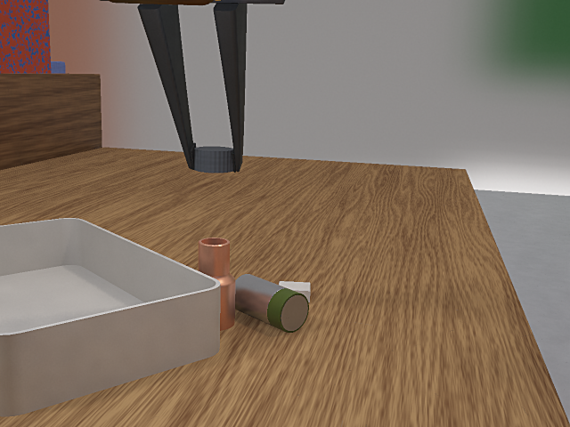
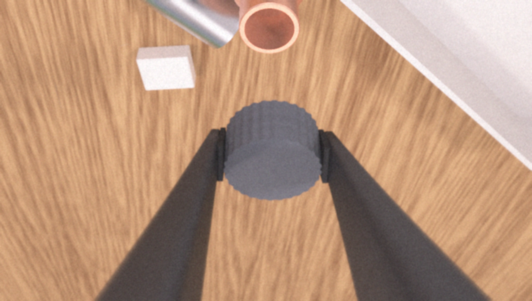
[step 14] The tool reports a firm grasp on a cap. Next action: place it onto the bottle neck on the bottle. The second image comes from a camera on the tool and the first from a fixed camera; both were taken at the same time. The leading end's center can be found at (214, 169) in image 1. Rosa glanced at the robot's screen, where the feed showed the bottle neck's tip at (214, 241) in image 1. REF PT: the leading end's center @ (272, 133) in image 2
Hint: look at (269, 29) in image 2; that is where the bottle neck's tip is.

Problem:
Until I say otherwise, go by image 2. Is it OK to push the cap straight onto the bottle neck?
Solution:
Yes. It's lined up and straight, so slide it straight on.
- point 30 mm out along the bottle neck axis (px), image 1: (214, 194)
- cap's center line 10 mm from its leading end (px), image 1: (214, 153)
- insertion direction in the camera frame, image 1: [-0.03, 0.98, 0.21]
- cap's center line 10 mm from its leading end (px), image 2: (272, 162)
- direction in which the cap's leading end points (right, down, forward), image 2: [0.00, -0.75, 0.66]
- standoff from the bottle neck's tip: 45.8 mm
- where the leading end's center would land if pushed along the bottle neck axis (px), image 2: (270, 29)
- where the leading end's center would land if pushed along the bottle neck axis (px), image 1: (213, 241)
